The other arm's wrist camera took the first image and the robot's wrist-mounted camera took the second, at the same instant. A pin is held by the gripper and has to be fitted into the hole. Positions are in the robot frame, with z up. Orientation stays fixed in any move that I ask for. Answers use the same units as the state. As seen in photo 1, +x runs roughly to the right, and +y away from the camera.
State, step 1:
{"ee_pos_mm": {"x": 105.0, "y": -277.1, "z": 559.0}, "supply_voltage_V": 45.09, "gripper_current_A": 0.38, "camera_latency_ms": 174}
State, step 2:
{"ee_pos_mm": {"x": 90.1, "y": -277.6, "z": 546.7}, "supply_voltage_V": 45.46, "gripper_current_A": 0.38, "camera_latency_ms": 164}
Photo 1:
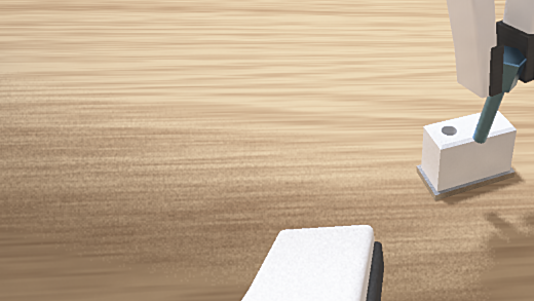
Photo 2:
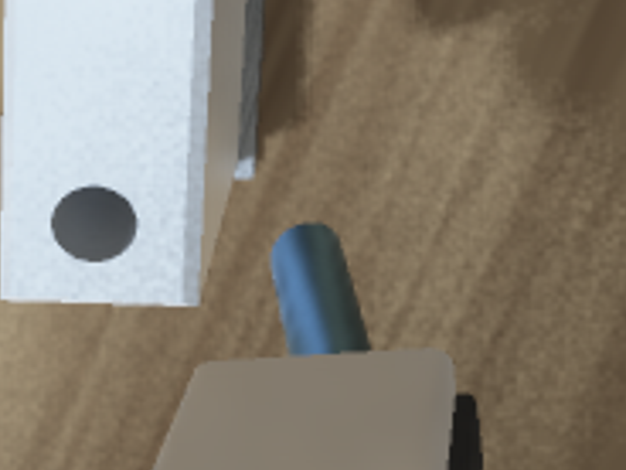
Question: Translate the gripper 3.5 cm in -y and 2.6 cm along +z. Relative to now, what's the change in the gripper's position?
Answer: {"x": 0.0, "y": -35.0, "z": 26.0}
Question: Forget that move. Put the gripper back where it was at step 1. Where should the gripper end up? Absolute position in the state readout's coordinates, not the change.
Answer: {"x": 105.0, "y": -277.1, "z": 559.0}
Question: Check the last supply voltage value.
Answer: 45.46 V
